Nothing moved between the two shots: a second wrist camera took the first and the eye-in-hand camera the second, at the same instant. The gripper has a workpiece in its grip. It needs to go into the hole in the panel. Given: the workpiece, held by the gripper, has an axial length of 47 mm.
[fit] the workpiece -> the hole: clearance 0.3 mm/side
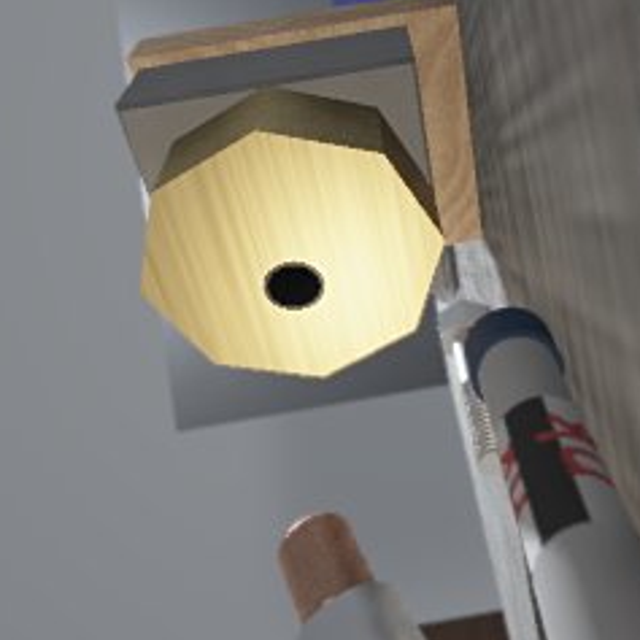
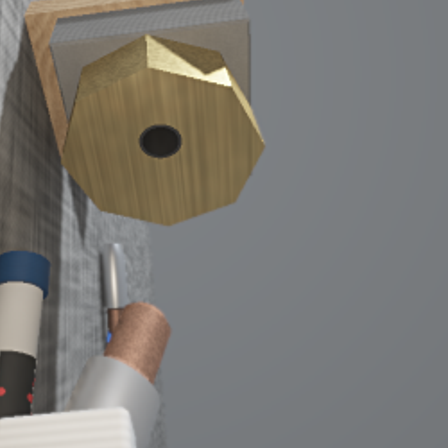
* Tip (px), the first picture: (310, 533)
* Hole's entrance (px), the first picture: (294, 286)
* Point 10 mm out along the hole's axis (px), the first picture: (291, 319)
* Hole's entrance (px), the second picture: (160, 141)
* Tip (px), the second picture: (149, 314)
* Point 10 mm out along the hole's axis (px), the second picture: (162, 163)
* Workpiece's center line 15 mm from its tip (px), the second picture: (120, 388)
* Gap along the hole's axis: 55 mm
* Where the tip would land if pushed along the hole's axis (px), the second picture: (143, 144)
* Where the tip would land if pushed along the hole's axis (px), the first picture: (318, 280)
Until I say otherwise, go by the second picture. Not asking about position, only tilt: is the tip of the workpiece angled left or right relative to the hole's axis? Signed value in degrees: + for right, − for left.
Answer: 22
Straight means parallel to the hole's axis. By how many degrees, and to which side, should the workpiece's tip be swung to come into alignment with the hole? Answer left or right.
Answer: 22 degrees, left
